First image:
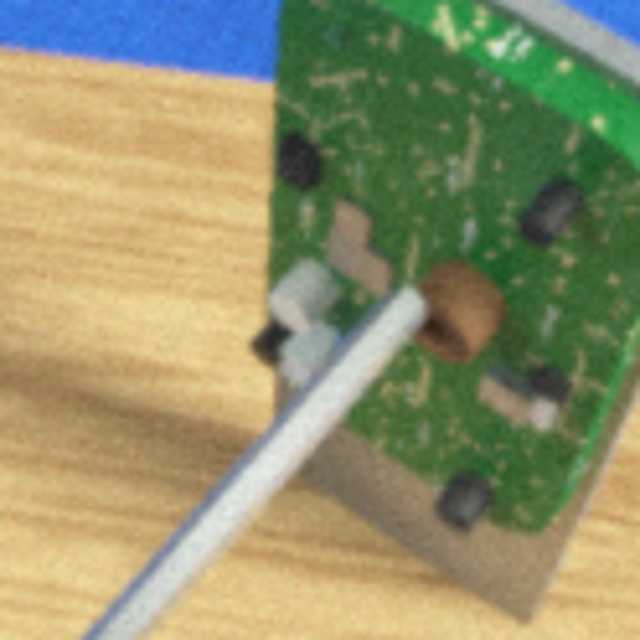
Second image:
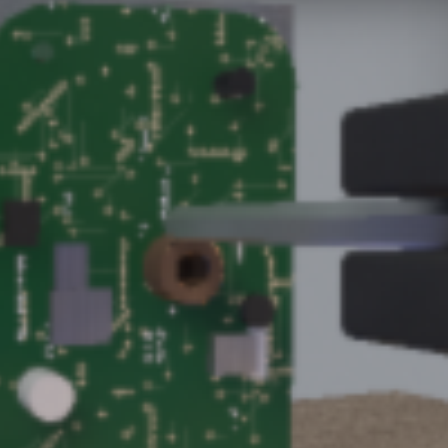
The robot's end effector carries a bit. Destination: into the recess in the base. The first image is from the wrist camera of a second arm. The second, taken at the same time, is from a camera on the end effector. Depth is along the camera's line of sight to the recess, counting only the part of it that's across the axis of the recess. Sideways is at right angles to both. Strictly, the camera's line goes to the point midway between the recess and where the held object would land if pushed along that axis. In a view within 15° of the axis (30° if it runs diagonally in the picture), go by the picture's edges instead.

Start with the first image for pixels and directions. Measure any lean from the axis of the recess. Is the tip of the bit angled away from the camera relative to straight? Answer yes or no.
yes
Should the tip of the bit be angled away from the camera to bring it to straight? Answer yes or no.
no
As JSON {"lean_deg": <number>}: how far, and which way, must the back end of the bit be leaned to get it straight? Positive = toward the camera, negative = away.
{"lean_deg": -2}
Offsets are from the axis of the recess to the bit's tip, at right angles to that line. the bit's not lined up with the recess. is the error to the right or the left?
to the left
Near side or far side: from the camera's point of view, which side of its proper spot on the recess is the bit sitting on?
Near side
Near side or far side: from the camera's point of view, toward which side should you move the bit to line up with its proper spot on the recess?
Far side
